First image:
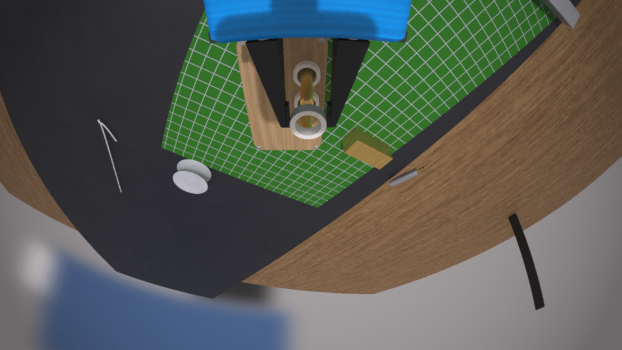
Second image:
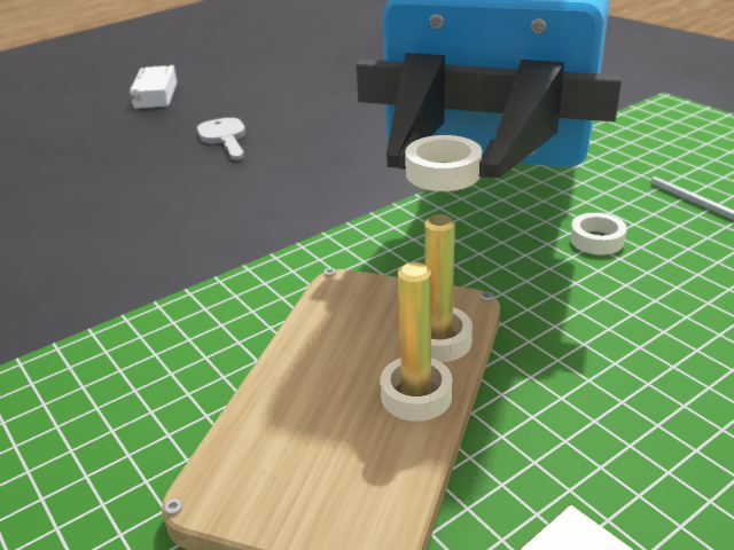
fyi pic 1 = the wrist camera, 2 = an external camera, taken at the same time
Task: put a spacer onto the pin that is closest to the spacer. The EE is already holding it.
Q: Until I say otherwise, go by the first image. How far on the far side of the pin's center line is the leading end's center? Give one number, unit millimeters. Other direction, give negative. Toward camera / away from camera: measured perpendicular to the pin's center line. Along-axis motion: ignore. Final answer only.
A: 0
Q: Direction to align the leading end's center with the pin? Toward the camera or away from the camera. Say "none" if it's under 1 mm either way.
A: none
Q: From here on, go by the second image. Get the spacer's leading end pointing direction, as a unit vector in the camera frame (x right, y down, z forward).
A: [0.05, 0.83, 0.56]
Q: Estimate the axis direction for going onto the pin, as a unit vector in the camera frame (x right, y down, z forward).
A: [0.05, 0.83, 0.56]
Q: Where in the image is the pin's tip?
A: (439, 219)
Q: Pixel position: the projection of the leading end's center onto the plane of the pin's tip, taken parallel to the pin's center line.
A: (442, 219)
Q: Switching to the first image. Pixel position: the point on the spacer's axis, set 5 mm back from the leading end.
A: (308, 123)
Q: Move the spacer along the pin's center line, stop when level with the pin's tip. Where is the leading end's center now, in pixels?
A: (308, 104)
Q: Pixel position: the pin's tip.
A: (306, 104)
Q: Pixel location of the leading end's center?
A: (308, 118)
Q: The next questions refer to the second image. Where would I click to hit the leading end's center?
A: (443, 174)
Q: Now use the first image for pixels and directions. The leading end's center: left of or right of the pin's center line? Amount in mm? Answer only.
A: Right, 1 mm
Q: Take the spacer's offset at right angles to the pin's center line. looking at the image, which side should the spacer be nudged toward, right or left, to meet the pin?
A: left
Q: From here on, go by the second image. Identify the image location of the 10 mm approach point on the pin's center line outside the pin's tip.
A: (439, 190)
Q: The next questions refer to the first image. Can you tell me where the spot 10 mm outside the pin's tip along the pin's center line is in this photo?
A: (306, 113)
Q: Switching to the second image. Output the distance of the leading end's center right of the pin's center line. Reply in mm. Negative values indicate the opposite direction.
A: 1
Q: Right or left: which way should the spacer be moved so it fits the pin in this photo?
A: left
